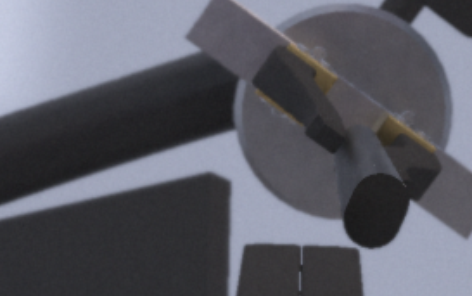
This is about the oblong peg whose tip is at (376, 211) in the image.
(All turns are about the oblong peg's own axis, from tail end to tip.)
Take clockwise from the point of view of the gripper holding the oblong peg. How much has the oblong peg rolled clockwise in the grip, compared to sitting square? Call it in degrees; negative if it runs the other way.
+13
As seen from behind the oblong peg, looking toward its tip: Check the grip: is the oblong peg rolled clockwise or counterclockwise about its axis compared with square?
clockwise
